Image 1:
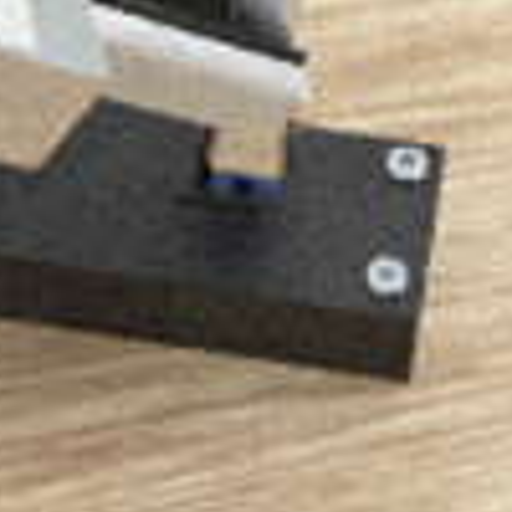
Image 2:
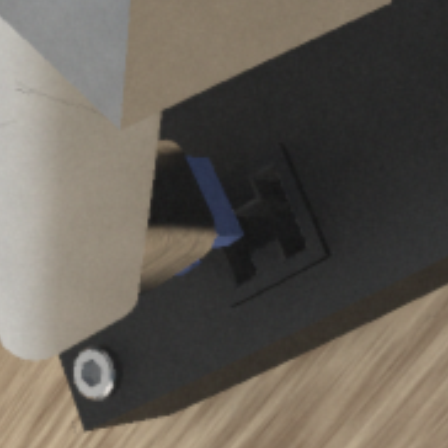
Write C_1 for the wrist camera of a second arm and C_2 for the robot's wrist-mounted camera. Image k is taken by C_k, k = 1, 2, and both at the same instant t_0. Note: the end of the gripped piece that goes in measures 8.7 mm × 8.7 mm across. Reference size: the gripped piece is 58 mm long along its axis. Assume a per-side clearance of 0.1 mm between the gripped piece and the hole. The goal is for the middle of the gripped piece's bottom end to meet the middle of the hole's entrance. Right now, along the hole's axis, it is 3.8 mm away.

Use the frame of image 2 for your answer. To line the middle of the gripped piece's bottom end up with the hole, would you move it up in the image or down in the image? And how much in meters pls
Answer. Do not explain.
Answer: down, 0.0005 m
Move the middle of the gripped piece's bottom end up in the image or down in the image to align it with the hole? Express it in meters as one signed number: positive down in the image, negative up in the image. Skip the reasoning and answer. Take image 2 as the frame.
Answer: 0.0005
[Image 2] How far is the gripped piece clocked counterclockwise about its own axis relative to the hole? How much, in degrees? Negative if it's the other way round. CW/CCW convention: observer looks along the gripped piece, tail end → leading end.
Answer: 2
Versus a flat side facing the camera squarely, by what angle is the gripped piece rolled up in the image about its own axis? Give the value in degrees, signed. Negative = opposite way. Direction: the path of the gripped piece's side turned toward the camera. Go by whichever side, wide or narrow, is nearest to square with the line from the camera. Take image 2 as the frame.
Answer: 28
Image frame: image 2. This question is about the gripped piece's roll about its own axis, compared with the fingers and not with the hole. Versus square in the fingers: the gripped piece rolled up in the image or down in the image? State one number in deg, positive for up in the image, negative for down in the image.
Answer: -22
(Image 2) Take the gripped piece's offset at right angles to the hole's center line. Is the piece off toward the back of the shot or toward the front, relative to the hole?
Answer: Toward the back
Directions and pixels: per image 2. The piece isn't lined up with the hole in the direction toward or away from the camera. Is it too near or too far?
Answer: Too far
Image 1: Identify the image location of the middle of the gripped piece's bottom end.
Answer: (247, 172)
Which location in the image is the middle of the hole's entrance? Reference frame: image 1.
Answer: (226, 169)
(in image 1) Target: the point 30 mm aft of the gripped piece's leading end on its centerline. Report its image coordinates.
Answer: (262, 33)
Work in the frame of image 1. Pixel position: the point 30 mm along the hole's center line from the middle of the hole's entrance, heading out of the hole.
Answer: (226, 35)
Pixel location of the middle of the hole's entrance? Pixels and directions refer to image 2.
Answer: (253, 226)
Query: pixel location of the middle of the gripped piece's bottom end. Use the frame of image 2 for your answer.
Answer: (197, 217)
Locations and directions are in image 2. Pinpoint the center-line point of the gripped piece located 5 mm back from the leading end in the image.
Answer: (166, 217)
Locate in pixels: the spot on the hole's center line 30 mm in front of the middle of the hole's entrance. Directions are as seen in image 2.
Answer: (55, 215)
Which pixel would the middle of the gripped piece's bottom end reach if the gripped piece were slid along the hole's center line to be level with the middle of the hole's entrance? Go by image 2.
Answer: (217, 218)
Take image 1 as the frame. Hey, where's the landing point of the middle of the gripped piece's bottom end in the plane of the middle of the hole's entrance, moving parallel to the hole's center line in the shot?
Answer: (247, 187)
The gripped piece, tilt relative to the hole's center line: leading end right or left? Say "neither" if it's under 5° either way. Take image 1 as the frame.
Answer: neither
